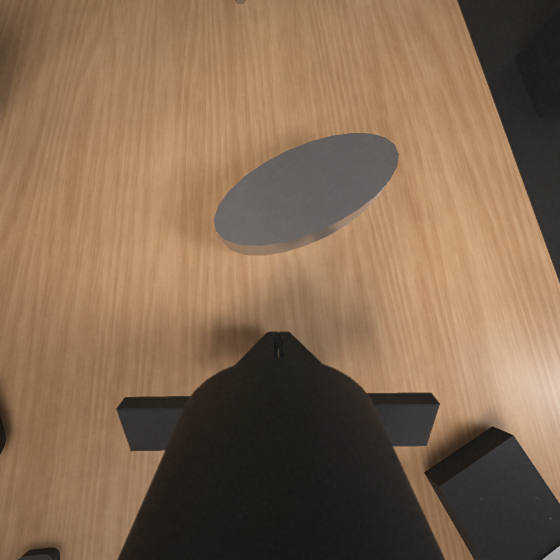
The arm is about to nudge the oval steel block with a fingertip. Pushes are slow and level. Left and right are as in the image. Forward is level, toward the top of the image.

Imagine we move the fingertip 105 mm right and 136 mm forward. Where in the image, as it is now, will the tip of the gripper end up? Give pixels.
[422, 148]

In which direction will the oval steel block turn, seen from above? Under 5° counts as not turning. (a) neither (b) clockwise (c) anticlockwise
a

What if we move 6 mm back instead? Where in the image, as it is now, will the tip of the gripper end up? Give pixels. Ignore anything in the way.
[278, 351]
